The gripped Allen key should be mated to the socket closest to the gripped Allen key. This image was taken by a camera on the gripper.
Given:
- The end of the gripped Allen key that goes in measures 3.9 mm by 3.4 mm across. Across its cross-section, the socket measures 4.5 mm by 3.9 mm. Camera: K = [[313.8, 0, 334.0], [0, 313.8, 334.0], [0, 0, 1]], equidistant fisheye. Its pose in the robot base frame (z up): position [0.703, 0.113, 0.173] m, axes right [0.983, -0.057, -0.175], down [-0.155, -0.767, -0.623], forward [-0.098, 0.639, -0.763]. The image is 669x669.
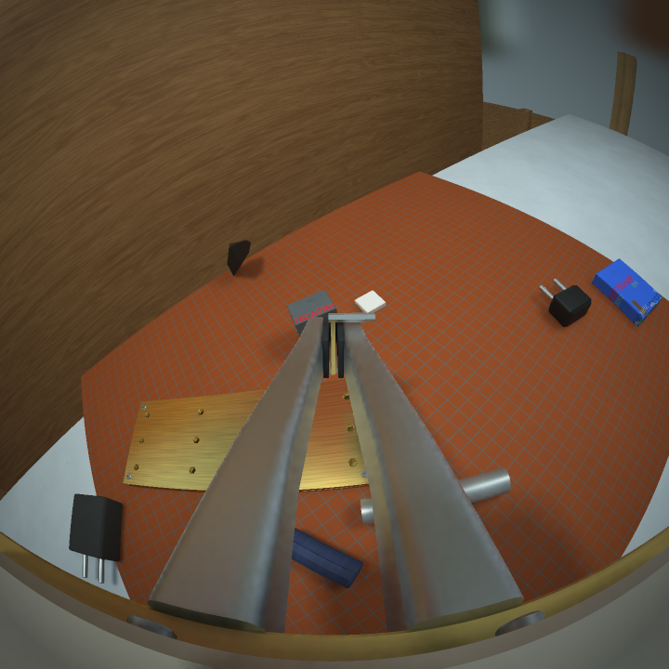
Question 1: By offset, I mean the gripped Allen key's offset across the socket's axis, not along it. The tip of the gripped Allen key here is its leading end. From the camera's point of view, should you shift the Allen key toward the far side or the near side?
The near side
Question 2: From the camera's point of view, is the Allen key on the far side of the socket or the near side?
The far side
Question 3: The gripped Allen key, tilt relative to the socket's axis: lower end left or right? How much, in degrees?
8° left
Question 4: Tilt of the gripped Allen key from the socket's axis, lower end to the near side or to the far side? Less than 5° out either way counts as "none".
far side
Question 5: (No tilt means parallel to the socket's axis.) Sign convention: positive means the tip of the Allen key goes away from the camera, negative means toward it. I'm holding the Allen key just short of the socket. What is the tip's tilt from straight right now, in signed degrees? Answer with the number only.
8
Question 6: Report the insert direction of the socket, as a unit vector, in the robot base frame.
[0.00, 0.00, -1.00]
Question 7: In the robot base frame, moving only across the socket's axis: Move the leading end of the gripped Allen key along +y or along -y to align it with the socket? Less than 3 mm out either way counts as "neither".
neither
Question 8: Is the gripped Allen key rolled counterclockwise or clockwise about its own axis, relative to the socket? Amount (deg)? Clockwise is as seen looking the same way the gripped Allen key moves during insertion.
Hard to tell from this view: probably between 28° clockwise and 15° counterclockwise. A closer look or another angle would help.
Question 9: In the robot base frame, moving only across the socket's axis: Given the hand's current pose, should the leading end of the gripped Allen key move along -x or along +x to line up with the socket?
+x
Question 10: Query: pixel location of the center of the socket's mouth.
(346, 396)
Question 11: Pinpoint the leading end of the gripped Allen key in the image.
(333, 372)
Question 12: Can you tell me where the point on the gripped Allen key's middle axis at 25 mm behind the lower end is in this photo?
(333, 348)
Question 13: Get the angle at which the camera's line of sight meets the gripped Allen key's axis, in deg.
27
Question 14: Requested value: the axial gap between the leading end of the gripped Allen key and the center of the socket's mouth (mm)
26.4
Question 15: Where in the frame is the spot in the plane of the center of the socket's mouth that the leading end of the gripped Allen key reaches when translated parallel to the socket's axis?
(341, 394)
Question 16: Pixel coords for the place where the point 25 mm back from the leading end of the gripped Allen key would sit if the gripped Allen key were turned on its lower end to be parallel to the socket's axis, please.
(324, 344)
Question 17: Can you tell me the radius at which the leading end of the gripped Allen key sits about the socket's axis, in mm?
3.8
